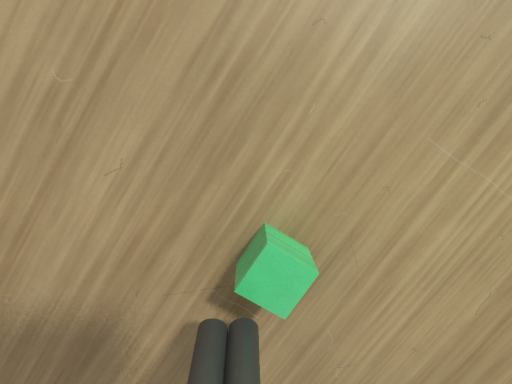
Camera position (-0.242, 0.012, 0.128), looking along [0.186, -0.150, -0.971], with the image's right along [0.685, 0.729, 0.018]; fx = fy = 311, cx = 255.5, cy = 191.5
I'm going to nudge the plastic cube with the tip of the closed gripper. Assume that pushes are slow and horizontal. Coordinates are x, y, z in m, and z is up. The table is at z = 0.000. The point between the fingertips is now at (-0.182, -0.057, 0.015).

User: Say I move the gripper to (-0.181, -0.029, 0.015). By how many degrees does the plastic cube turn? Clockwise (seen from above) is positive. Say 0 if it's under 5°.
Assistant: -33
